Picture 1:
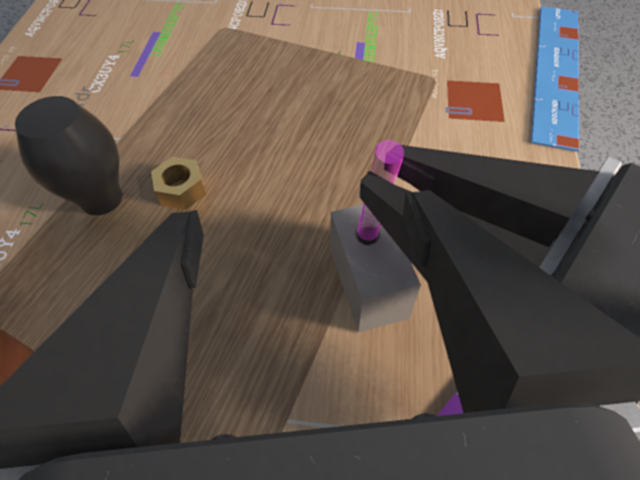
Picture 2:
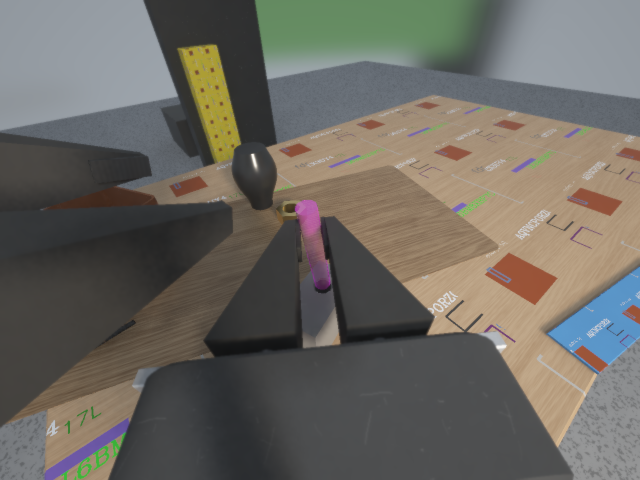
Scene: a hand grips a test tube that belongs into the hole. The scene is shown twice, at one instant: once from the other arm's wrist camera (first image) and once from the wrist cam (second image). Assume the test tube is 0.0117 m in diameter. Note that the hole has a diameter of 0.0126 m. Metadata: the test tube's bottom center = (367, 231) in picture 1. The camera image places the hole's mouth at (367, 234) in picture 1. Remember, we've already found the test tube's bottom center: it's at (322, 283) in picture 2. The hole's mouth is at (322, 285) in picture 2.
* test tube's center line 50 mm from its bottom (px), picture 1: (380, 184)
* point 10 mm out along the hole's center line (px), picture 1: (368, 224)
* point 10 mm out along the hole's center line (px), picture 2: (322, 276)
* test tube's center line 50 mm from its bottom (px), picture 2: (313, 239)
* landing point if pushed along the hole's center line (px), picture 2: (322, 285)
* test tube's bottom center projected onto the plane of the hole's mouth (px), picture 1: (367, 234)
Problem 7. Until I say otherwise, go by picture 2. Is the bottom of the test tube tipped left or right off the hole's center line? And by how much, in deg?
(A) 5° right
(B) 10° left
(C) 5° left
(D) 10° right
A
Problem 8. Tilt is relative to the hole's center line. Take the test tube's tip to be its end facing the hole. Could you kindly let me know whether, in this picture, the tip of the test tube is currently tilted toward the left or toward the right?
The tip is tilted toward the right.
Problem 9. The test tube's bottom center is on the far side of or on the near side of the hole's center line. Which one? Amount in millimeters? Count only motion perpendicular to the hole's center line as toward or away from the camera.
far side, 0.1 mm
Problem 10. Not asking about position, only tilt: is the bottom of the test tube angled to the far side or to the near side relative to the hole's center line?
far side
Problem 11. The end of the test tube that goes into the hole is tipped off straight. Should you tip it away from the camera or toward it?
toward
